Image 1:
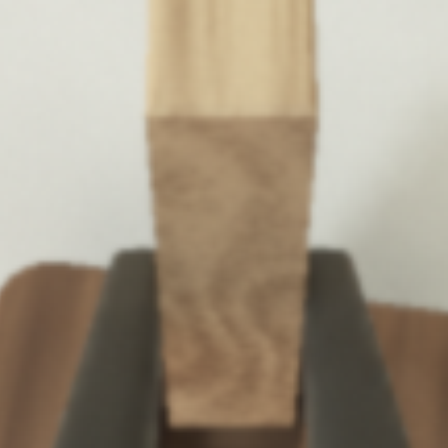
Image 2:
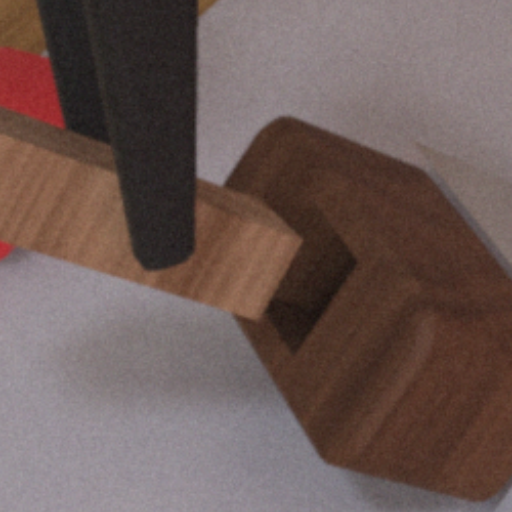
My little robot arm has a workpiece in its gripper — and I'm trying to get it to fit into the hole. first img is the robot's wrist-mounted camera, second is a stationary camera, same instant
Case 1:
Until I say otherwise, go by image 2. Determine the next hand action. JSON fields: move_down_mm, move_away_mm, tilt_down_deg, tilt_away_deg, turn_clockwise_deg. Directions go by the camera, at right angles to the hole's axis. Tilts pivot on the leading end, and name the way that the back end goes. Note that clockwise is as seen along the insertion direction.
{"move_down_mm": 0.3, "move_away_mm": 0.2, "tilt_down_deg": 0, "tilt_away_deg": 0, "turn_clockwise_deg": 8}

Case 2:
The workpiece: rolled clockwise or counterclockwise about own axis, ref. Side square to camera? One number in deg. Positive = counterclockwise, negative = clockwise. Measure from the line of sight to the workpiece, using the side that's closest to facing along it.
-16

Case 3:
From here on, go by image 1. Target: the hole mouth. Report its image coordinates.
(232, 394)

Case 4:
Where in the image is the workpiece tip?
(231, 371)

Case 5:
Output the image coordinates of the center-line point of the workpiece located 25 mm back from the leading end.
(231, 283)

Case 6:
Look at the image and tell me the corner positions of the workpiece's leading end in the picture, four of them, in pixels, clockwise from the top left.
(180, 322), (283, 322), (285, 421), (178, 421)

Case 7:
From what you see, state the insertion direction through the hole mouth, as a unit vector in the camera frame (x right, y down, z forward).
[0.00, 0.55, 0.83]

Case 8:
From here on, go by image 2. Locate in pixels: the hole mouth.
(303, 276)

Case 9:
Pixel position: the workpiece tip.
(264, 261)

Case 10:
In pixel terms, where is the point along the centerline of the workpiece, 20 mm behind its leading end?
(161, 226)

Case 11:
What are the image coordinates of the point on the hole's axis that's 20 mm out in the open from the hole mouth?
(204, 243)

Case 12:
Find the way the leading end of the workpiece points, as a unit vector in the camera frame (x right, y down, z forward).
[0.65, 0.30, 0.70]

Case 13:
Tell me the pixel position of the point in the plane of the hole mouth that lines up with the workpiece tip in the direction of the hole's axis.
(304, 274)

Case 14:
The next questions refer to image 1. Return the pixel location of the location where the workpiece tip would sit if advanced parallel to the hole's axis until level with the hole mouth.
(231, 396)
